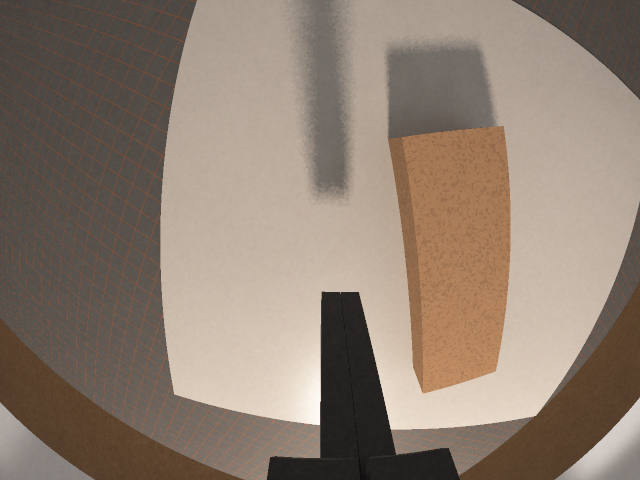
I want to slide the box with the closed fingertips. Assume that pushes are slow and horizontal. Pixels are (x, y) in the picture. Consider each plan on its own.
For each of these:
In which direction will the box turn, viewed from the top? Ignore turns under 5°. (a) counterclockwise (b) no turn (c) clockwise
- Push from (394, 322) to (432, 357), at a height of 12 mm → a
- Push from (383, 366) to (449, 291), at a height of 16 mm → a
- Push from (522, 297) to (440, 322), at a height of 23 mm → c
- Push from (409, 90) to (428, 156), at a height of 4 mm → b
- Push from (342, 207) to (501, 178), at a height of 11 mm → c
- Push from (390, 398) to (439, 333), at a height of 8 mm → a
